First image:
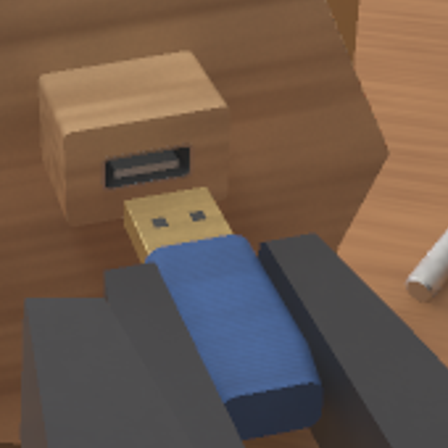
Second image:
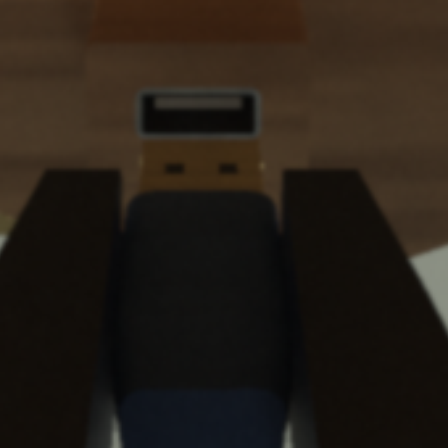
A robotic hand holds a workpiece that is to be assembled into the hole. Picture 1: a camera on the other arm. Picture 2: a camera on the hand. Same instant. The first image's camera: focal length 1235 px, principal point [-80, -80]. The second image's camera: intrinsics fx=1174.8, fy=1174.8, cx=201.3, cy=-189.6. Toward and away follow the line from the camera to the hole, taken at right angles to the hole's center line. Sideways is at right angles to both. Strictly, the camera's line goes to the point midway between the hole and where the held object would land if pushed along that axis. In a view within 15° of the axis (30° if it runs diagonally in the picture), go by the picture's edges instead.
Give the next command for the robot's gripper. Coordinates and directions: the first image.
It's lined up and straight, so push it straight in.
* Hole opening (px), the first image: [147, 167]
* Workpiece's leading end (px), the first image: [165, 205]
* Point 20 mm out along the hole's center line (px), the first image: [196, 261]
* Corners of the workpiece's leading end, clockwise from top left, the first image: [123, 199], [206, 185], [206, 210], [123, 225]
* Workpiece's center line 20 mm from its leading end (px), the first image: [217, 307]
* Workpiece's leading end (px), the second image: [201, 156]
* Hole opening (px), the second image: [198, 113]
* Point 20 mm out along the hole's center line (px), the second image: [197, 223]
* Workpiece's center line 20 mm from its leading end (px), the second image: [201, 283]
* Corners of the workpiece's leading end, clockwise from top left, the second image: [142, 137], [259, 136], [258, 175], [143, 175]
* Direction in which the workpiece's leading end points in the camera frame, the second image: [0.00, -0.27, 0.96]
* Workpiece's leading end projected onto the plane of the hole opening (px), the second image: [201, 114]
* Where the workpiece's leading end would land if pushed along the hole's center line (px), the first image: [145, 167]

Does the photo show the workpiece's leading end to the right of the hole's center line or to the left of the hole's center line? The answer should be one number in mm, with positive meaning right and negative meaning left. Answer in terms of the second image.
0

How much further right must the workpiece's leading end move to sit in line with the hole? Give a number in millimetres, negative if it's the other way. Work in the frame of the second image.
0
